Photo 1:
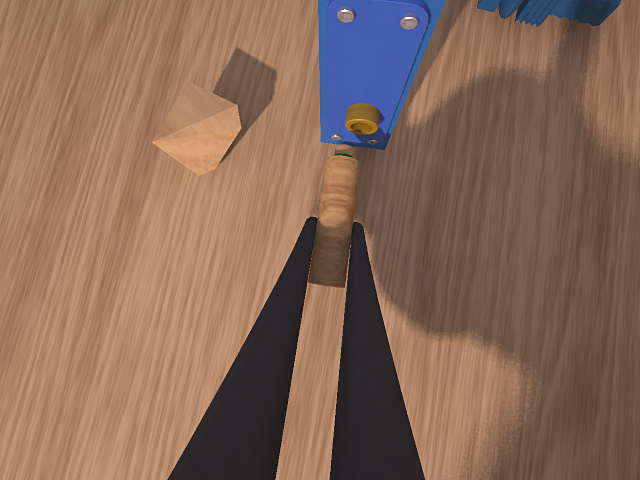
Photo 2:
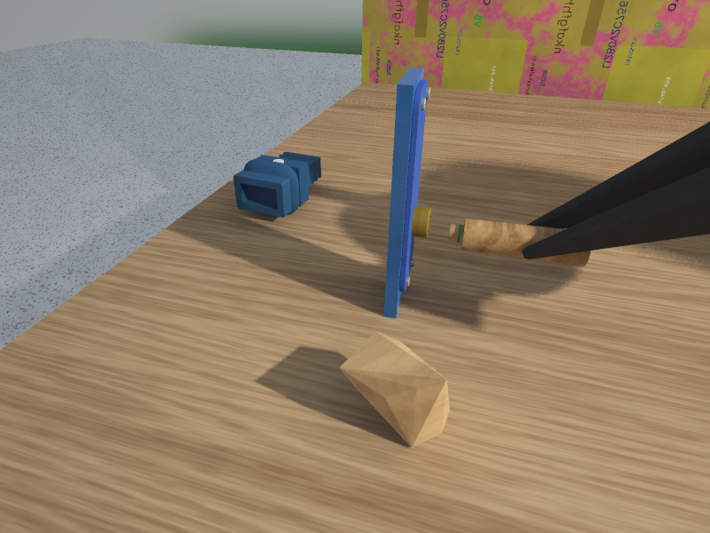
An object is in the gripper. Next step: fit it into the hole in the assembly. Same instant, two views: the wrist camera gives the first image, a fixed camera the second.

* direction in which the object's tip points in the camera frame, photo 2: [-0.97, -0.14, 0.19]
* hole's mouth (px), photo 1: (361, 127)
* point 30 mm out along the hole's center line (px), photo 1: (352, 197)
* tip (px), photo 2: (449, 232)
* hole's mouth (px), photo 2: (429, 223)
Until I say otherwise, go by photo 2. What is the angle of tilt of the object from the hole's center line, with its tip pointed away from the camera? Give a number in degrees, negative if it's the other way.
0
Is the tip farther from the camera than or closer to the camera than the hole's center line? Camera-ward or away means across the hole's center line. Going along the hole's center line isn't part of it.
closer
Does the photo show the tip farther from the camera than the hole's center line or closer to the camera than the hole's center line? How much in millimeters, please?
4.8 mm closer
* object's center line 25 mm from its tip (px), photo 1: (337, 206)
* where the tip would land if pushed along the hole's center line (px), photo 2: (427, 229)
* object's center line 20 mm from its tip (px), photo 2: (495, 238)
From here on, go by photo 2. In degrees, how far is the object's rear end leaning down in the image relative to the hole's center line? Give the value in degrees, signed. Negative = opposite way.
0
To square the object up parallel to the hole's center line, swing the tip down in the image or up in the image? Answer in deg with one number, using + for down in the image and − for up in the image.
0
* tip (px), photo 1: (344, 148)
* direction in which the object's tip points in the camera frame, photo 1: [0.14, -0.98, 0.15]
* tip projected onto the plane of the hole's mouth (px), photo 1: (347, 126)
